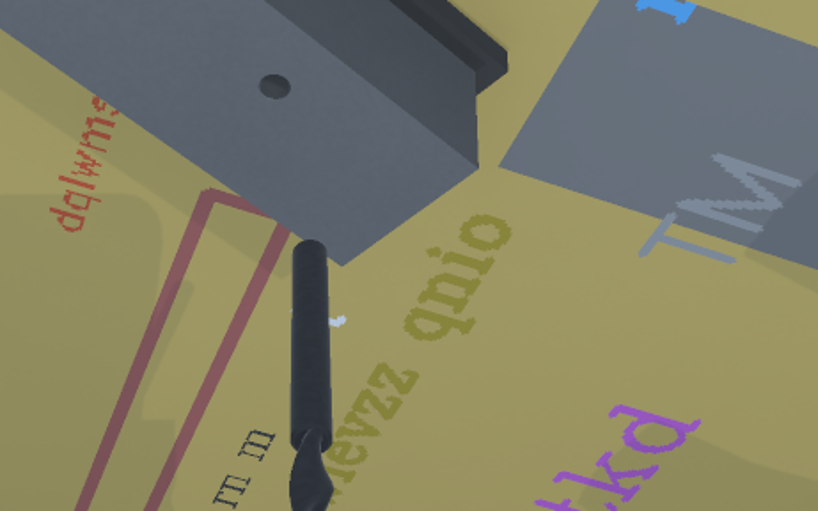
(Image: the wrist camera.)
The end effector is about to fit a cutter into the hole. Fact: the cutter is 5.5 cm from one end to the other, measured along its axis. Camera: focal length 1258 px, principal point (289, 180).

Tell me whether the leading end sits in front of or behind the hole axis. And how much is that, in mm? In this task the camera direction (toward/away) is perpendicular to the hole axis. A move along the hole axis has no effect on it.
In front, 4.1 mm
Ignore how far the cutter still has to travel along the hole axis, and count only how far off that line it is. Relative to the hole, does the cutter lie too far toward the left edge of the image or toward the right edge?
It lies too far toward the right edge.
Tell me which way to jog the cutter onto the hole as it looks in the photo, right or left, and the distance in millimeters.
Left, 5.5 millimeters
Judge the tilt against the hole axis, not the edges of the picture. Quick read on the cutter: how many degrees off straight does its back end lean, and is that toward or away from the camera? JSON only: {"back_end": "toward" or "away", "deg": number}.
{"back_end": "toward", "deg": 11}
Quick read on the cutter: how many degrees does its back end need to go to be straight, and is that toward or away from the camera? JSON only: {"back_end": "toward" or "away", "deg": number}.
{"back_end": "away", "deg": 11}
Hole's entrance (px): (274, 87)
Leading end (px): (309, 252)
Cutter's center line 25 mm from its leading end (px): (311, 446)
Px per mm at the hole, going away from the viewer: 7.4
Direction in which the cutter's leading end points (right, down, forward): [0.01, -0.51, 0.86]
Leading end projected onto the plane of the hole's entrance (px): (330, 63)
